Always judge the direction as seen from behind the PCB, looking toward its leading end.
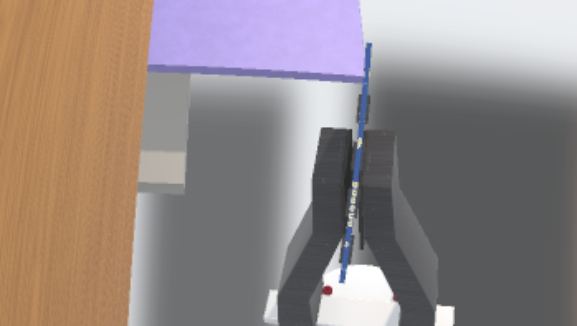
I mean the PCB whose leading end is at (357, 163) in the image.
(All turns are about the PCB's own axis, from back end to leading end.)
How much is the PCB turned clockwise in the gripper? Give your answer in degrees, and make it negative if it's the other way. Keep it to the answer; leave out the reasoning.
-4
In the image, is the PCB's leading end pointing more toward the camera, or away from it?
toward
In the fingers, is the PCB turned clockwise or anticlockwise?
anticlockwise
